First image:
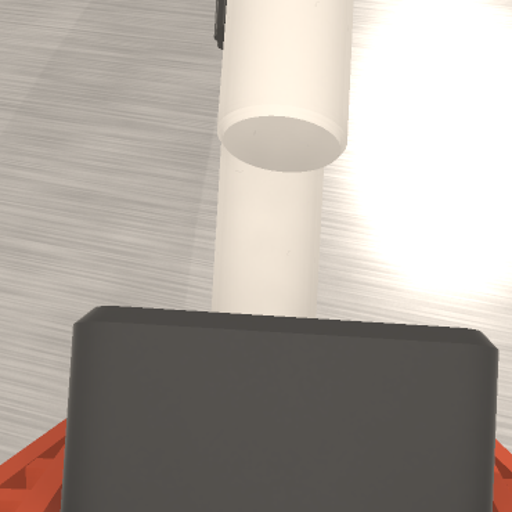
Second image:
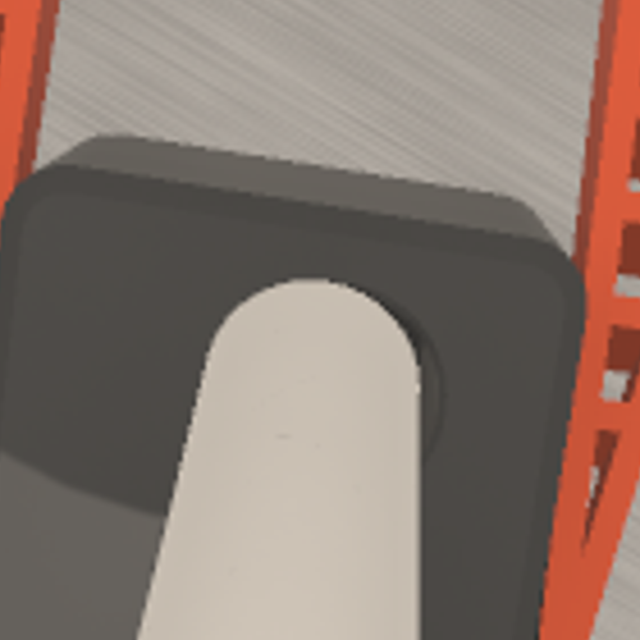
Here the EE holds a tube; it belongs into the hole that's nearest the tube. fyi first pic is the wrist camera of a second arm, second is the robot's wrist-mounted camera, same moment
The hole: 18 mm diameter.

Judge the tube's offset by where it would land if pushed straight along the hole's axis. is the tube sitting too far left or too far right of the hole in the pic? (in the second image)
too far left

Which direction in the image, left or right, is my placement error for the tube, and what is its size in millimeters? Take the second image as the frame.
Left, 1.4 mm

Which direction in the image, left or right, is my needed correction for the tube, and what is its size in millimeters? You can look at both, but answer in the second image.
Right, 1.4 mm

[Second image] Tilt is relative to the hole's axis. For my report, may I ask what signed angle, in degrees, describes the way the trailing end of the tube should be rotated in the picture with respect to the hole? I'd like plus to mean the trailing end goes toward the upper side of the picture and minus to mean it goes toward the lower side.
+8°

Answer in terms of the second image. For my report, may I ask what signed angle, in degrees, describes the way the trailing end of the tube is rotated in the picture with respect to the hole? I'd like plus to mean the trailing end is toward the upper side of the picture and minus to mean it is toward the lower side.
-8°

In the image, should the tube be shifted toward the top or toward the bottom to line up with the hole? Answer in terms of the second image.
Toward the bottom

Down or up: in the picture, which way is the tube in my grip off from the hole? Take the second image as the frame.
up
